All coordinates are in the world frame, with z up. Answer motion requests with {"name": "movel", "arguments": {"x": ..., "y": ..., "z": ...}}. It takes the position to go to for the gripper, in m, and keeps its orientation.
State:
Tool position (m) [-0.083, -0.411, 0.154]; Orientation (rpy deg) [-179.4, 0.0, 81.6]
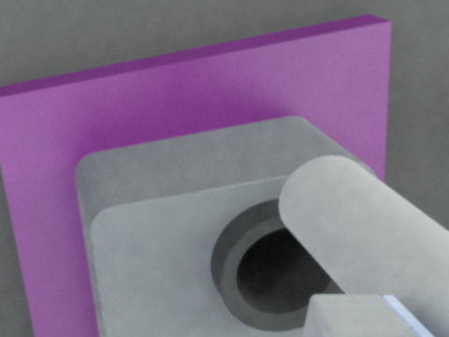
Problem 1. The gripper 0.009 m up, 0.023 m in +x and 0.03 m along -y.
{"name": "movel", "arguments": {"x": -0.060, "y": -0.441, "z": 0.163}}
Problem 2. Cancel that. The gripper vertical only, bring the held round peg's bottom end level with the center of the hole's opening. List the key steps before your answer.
Now at [-0.083, -0.411, 0.154]
Move by [0.000, 0.000, -0.008]
x: -0.083 + 0.000 = -0.083
y: -0.411 + 0.000 = -0.411
z: 0.154 - 0.008 = 0.146
=> {"name": "movel", "arguments": {"x": -0.083, "y": -0.411, "z": 0.146}}
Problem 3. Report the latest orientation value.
[-179.4, 0.0, 81.6]
